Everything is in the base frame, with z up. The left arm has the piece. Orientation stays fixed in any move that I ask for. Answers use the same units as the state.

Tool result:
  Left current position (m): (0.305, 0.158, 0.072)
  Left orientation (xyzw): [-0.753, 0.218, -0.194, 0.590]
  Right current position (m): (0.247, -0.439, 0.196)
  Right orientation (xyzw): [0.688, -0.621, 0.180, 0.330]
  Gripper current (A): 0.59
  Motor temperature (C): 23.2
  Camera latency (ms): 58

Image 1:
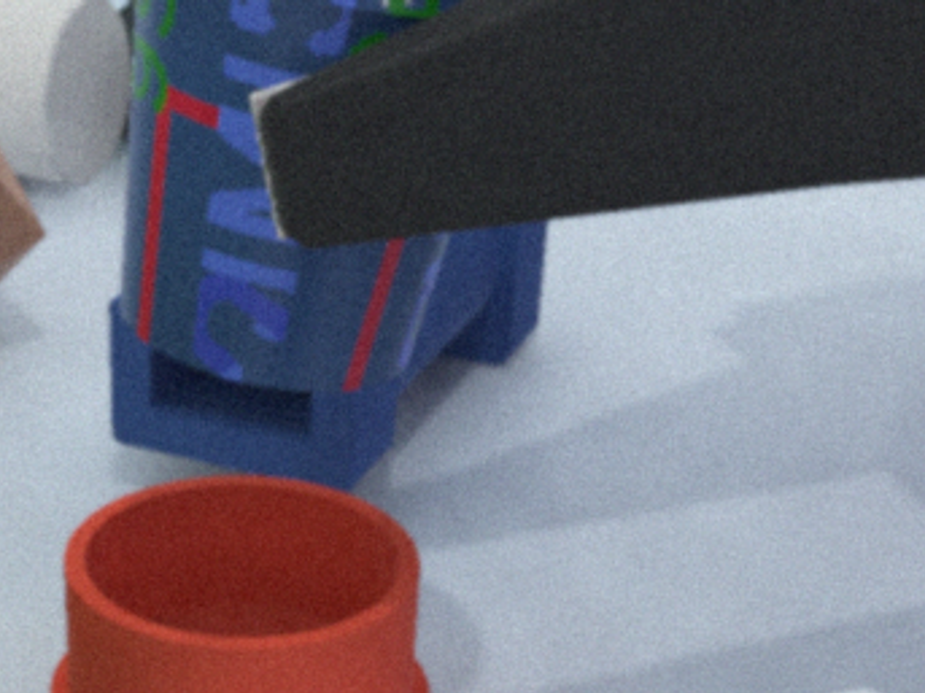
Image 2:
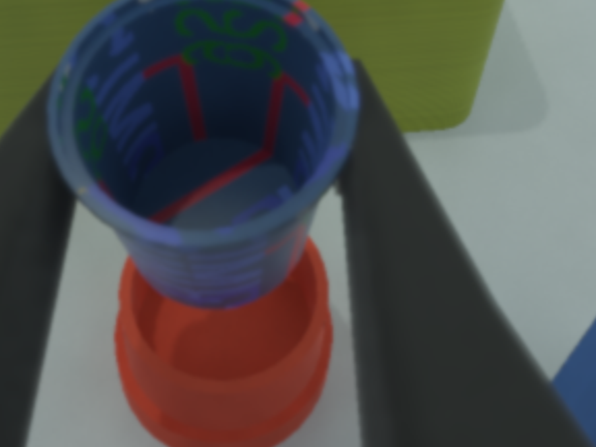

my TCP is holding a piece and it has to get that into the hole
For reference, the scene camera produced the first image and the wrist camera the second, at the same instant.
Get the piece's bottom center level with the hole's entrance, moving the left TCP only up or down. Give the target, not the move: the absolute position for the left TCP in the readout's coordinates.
(0.305, 0.158, 0.047)
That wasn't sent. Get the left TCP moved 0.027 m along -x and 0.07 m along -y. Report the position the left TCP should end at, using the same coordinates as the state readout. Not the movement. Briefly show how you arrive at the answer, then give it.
Now at (0.305, 0.158, 0.072)
Move by (-0.027, -0.070, 0.000)
x: 0.305 - 0.027 = 0.278
y: 0.158 - 0.070 = 0.088
z: 0.072 + 0.000 = 0.072
Answer: (0.278, 0.088, 0.072)
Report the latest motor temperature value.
23.2 C
